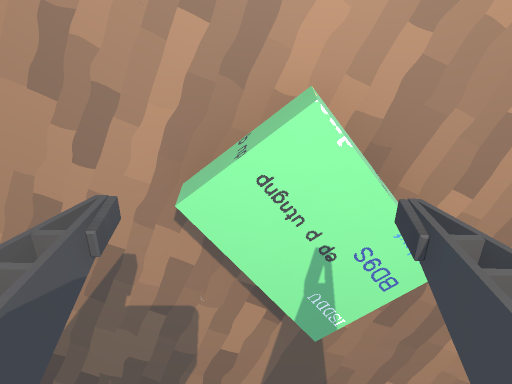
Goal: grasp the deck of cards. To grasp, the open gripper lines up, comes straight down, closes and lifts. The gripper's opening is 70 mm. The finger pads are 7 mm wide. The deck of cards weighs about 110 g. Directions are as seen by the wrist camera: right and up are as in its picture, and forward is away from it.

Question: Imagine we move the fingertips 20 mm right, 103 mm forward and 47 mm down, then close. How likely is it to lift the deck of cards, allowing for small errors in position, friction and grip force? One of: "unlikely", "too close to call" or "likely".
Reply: unlikely

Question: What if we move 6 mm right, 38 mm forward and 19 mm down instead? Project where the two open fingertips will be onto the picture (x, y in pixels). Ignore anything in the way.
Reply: (172, 257) and (375, 259)

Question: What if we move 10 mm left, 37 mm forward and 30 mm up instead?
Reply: (125, 115) and (329, 117)
